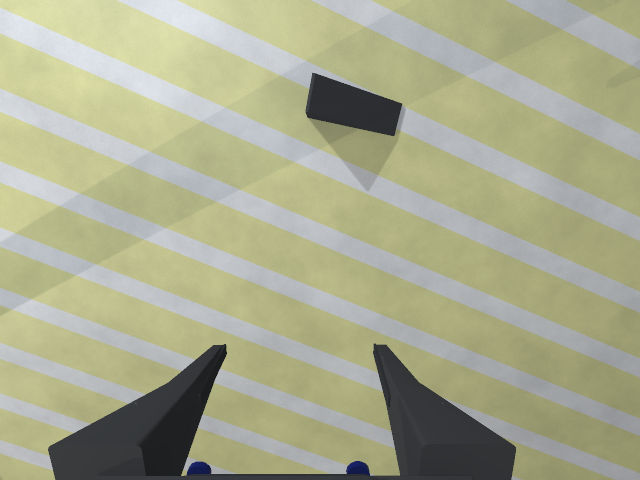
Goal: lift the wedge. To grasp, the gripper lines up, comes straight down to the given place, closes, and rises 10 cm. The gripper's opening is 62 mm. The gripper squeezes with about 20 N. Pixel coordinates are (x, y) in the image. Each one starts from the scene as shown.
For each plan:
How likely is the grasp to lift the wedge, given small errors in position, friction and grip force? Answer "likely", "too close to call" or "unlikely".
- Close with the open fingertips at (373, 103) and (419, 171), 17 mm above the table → unlikely
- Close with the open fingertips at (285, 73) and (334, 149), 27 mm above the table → unlikely
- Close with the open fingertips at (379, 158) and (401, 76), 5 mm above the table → too close to call
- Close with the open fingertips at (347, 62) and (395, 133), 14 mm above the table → unlikely
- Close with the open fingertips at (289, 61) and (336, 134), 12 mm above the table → unlikely
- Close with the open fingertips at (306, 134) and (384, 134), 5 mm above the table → unlikely
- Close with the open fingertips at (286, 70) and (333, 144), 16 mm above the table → unlikely
